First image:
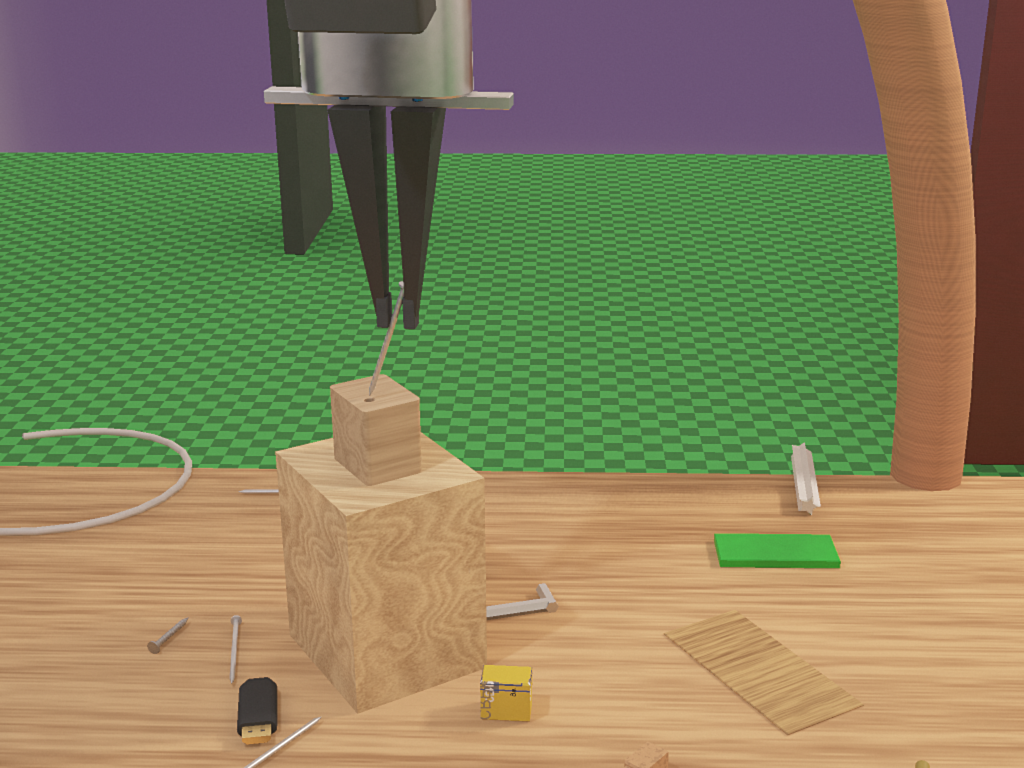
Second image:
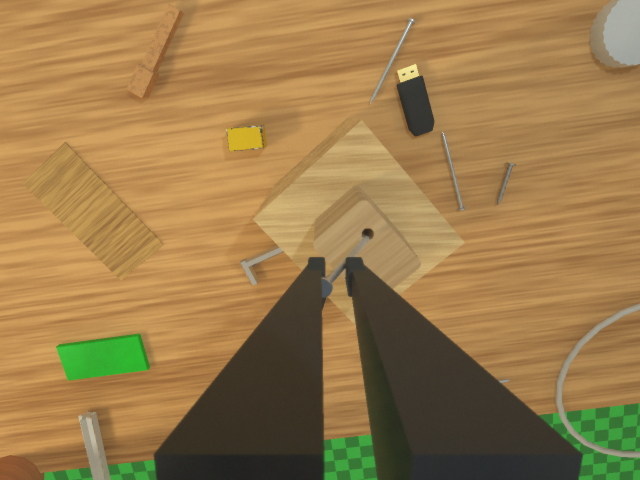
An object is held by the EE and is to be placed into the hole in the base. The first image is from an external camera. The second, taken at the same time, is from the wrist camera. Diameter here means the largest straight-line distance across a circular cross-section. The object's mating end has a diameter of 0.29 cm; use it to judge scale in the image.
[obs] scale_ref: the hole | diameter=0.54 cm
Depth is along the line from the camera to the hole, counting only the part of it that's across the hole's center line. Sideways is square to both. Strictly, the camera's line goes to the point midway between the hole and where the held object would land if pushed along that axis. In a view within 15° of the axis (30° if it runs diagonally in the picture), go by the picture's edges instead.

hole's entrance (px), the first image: (369, 399)
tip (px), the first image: (369, 395)
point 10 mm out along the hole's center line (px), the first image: (368, 381)
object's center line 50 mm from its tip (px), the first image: (397, 308)
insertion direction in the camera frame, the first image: [0.01, 0.93, 0.37]
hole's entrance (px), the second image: (368, 234)
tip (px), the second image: (368, 236)
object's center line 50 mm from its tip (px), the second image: (334, 274)
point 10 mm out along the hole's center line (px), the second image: (370, 240)
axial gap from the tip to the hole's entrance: 2 mm
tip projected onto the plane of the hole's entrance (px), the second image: (367, 235)
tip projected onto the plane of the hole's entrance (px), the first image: (369, 399)
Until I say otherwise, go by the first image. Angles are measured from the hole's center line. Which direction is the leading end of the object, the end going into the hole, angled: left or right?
left
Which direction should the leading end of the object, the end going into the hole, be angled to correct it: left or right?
right
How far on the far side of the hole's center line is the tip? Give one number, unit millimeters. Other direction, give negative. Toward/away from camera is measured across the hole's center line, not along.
1
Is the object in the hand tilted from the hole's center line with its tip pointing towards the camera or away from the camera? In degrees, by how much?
away, 6 deg
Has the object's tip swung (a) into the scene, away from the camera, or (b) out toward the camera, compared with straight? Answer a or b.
a
